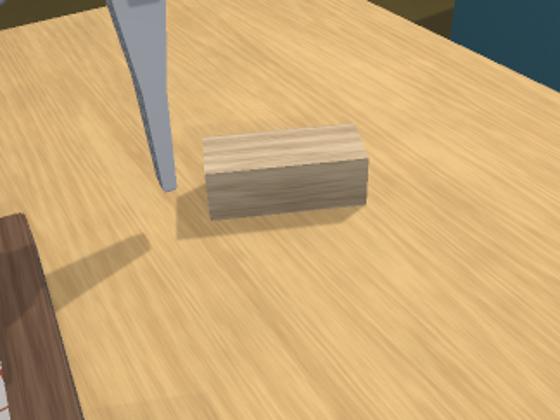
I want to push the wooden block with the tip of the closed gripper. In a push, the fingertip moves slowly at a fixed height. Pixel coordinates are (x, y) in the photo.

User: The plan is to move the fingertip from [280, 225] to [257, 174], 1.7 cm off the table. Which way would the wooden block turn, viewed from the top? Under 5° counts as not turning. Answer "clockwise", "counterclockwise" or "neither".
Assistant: clockwise
